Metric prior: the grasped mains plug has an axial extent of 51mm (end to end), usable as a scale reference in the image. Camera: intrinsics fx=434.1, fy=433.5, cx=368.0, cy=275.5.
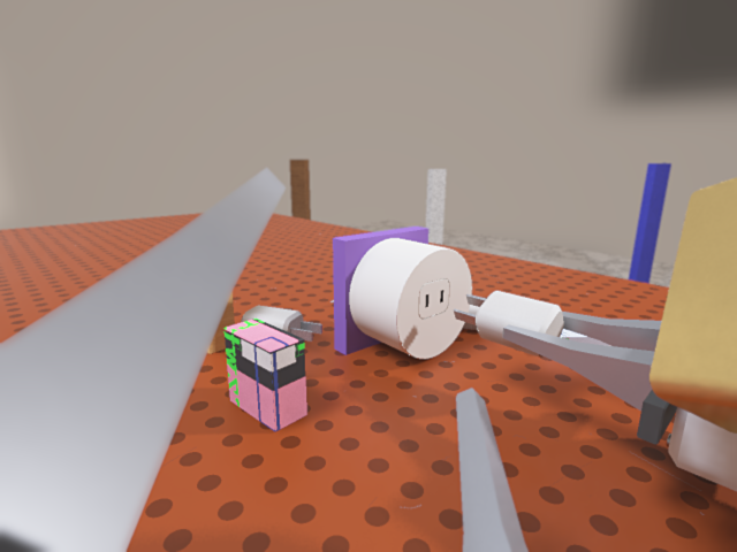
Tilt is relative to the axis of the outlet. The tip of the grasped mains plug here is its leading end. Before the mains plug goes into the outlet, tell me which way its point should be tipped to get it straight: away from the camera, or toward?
Away
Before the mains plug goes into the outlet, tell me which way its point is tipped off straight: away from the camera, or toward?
Toward
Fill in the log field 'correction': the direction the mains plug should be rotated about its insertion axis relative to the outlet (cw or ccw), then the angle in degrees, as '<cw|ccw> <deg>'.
cw 27
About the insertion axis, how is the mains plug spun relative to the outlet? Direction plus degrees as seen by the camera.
CCW 27°
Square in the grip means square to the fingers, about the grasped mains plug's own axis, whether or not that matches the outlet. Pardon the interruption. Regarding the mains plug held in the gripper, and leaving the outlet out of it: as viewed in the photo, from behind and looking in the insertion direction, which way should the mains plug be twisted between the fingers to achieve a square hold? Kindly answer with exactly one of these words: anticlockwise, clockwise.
clockwise
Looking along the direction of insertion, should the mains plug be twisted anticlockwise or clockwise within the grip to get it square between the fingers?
clockwise
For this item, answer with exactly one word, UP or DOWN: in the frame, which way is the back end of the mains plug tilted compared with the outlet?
UP
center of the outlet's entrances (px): (434, 298)
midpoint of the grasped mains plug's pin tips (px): (461, 306)
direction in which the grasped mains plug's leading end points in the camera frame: [-0.70, -0.19, 0.69]
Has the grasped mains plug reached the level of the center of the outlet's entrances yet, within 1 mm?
no
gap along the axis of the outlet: 1.82 cm
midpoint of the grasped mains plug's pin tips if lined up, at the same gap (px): (460, 306)
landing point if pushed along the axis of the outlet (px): (435, 298)
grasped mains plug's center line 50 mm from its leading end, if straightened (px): (549, 334)
